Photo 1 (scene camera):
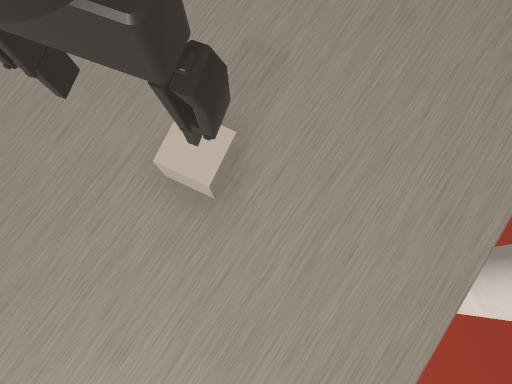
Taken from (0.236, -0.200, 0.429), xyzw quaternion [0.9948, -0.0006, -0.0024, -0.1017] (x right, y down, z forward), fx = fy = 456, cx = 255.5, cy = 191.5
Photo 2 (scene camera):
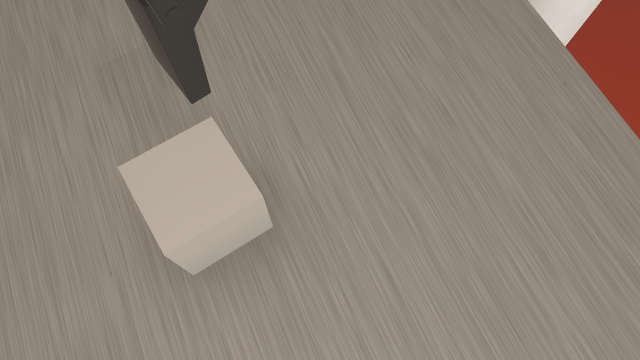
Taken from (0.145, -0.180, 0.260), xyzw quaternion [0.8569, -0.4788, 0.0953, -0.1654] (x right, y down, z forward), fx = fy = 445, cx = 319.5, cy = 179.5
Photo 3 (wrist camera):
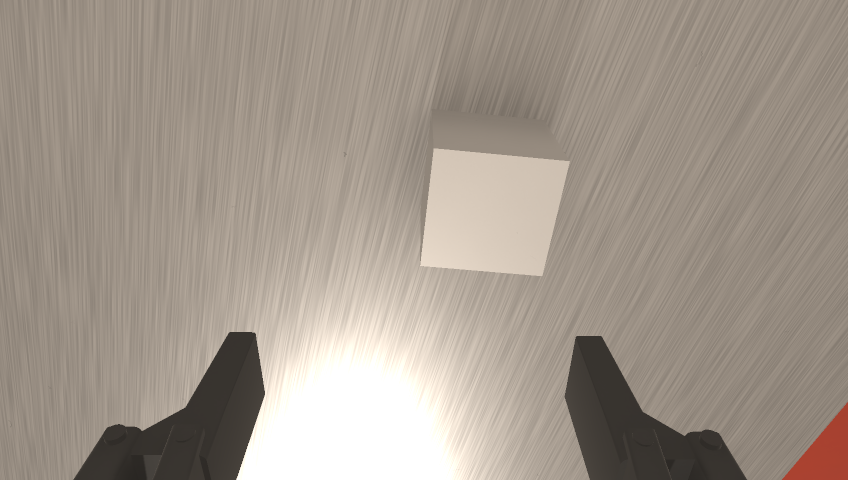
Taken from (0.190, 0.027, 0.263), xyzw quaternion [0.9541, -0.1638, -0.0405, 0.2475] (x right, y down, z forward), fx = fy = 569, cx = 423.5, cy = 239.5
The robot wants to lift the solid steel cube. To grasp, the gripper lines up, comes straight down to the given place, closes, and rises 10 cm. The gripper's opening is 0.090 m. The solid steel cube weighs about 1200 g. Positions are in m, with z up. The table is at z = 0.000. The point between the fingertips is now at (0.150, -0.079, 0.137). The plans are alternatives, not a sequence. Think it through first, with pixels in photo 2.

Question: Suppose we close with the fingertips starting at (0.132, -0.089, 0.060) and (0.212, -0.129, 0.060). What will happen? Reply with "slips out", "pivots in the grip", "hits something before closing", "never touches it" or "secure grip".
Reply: Open fingertips: (128, 271) and (300, 173)
Their height above the table: 0.060 m
Way in: clear.
Between the pads: nothing. They close 0.006 m short of it.
Answer: never touches it

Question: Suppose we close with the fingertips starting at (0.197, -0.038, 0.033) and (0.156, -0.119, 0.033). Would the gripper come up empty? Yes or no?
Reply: Open fingertips: (154, 136) and (225, 271)
Their height above the table: 0.033 m
Way in: clear.
The fingers overlap it by 0.021 m from their tips.
Width at the pads: 0.053 m
Once gripped, the pads press on it head-on.
Weight: about 1200 g
Center of mass: (202, 199), 0.006 m horizontally from the middle of where it's gripped
The pads can hold that.
Answer: No

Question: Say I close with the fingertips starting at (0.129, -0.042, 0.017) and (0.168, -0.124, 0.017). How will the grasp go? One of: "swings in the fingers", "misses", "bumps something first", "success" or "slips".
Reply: Open fingertips: (91, 245) and (251, 262)
Their height above the table: 0.017 m
Way in: clear.
The fingers overlap it by 0.036 m from their tips.
They meet a corner or a slope.
That's too steep for friction to hold.
Answer: slips

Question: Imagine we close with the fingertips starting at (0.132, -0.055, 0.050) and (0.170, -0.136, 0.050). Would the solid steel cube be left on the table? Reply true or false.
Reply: Open fingertips: (82, 238) and (266, 258)
Their height above the table: 0.050 m
Way in: clear.
The fingers overlap it by 0.004 m from their tips.
They meet a corner or a slope.
That's too steep for friction to hold.
Answer: true

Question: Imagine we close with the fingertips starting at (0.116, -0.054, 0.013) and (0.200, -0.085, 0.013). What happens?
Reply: Open fingertips: (94, 278) and (231, 184)
Their height above the table: 0.013 m
Way in: a finger hits the solid steel cube at (204, 138).
Answer: A finger hits the solid steel cube on the way in.
